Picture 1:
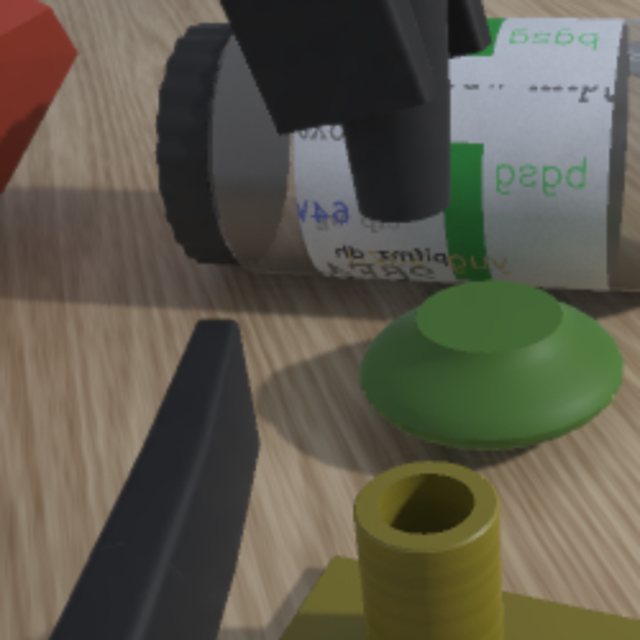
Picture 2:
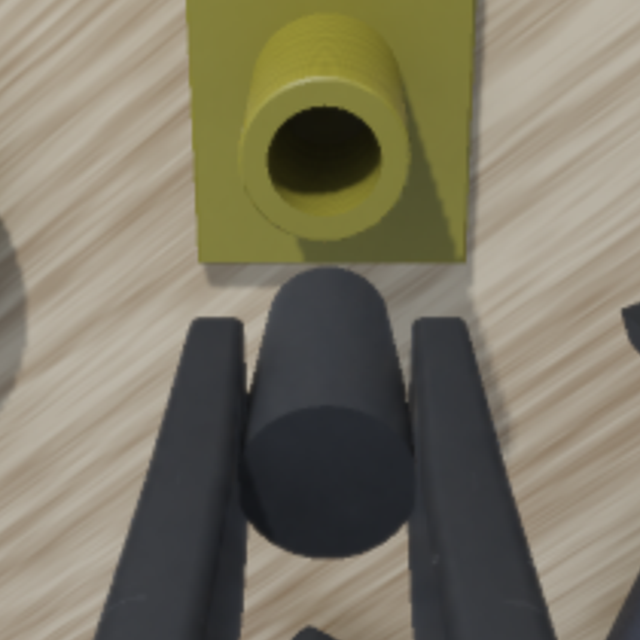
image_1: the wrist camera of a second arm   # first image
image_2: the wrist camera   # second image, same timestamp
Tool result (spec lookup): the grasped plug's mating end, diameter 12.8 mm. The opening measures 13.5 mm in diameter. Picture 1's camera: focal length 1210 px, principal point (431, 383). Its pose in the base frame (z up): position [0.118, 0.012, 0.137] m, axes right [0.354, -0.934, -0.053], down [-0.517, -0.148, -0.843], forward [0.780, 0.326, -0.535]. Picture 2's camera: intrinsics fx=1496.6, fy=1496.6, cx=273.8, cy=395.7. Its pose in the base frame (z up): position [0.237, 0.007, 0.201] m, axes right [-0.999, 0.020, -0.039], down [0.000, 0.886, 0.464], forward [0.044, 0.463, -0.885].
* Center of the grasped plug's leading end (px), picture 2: (328, 321)
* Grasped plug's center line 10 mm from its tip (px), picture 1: (396, 121)
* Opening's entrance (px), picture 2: (324, 162)
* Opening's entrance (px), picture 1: (425, 503)
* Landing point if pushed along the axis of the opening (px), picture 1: (425, 506)
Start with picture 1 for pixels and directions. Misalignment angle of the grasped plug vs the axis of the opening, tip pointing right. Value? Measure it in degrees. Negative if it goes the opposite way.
+2
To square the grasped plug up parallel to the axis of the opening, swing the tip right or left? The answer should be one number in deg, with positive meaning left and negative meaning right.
+2
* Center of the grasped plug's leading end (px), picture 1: (404, 203)
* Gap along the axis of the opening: 45.0 mm
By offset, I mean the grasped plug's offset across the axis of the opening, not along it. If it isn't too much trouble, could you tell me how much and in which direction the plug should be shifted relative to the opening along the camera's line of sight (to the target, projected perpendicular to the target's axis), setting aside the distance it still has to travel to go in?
0.8 mm away from the camera
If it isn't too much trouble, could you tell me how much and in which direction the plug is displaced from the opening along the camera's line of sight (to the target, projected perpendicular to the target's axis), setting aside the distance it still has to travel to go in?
0.8 mm toward the camera
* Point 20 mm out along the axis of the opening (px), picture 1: (417, 380)
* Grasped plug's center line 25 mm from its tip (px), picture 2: (327, 469)
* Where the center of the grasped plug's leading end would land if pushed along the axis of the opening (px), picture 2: (330, 159)
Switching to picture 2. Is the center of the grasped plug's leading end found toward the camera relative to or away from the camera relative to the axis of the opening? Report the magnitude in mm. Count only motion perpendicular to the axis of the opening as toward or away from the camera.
Toward, 0.3 mm
